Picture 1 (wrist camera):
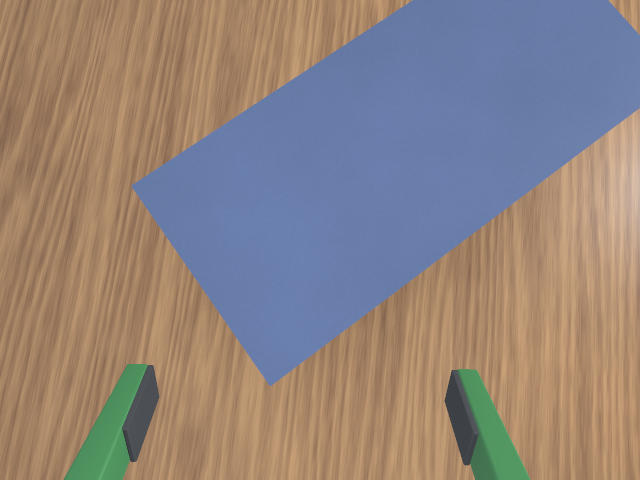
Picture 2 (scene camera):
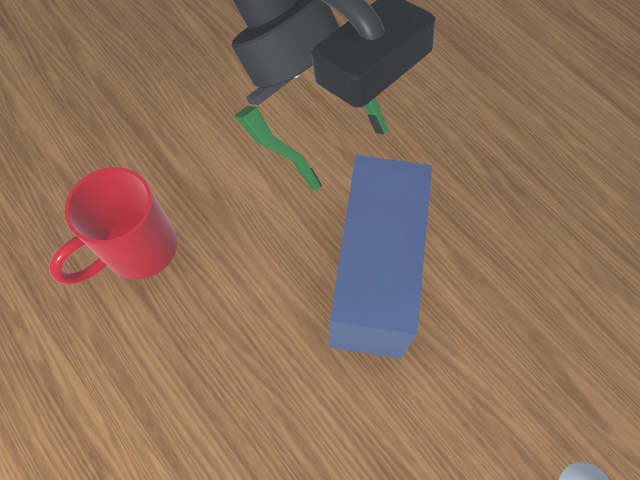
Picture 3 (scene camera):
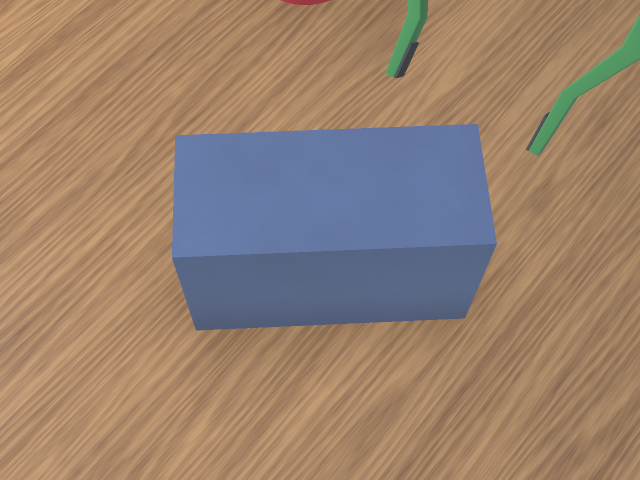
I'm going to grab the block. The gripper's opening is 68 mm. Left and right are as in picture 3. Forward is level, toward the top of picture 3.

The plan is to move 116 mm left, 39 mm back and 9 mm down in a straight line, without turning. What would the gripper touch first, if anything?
The block
